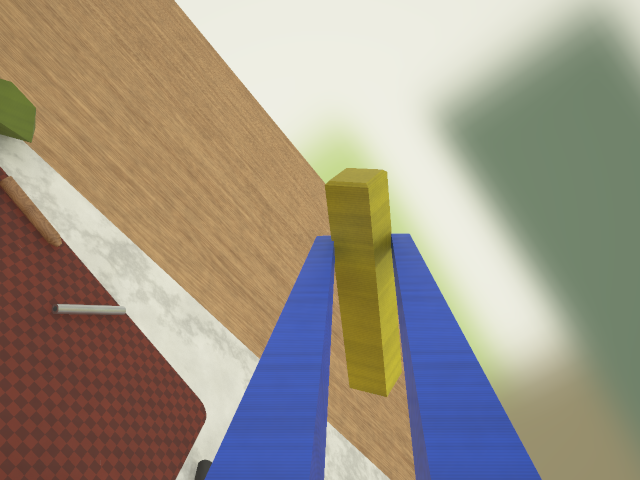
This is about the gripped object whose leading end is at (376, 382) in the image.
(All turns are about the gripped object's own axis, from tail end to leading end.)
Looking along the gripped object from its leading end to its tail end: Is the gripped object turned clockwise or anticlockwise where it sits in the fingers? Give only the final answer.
anticlockwise

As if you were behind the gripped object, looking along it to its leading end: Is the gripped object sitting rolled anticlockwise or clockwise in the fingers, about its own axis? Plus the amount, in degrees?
25° clockwise

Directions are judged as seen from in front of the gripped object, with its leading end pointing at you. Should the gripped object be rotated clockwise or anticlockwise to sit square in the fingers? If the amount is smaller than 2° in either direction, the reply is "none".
clockwise

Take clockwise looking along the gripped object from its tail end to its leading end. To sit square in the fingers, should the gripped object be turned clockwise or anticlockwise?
anticlockwise

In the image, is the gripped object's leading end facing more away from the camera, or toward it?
away
